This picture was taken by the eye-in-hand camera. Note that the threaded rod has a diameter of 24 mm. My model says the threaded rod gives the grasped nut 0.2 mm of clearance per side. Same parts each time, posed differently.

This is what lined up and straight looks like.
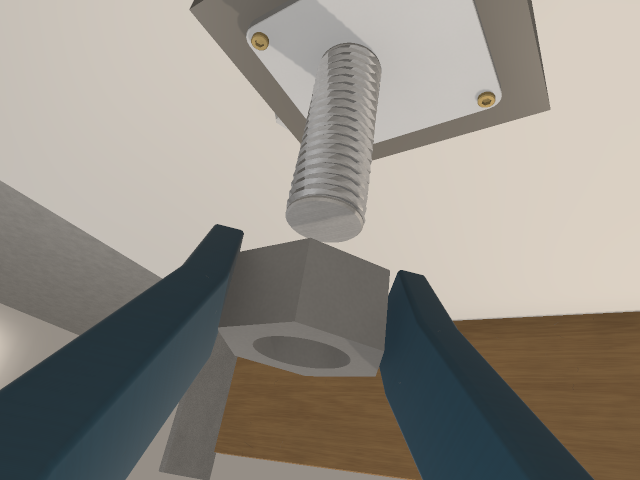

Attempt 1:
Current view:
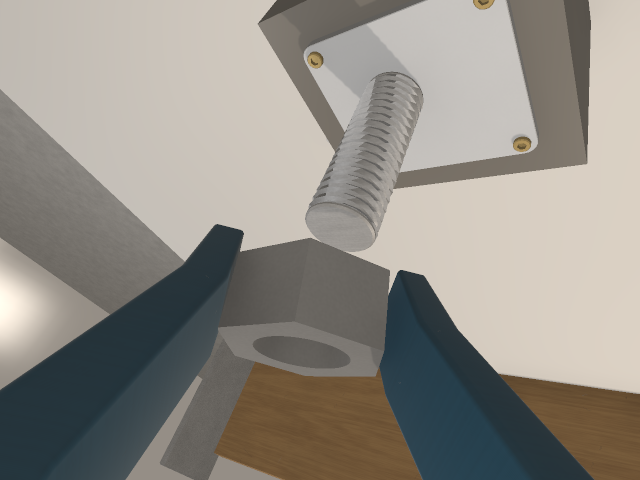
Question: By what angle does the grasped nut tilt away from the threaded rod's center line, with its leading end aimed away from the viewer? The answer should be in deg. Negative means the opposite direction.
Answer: -1.2
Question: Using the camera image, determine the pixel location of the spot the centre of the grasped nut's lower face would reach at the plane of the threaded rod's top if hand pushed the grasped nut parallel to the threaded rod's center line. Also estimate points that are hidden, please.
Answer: (340, 216)
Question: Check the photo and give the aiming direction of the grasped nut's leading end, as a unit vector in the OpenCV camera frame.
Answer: [0.16, -0.85, 0.50]

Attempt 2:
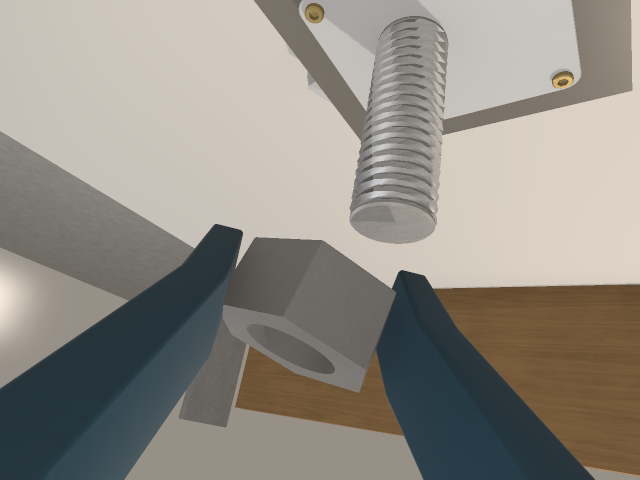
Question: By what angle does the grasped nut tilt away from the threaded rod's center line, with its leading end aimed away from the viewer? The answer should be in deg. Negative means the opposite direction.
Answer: 6.3
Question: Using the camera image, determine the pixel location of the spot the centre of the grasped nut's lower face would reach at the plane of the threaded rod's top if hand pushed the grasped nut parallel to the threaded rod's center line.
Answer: (333, 227)
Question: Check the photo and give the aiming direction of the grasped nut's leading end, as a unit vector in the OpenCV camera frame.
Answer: [0.42, -0.78, 0.46]
